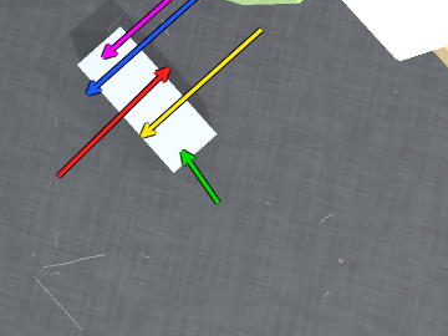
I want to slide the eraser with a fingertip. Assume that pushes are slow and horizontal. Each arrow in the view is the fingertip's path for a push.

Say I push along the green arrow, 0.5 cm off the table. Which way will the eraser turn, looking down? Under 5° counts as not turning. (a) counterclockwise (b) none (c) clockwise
b
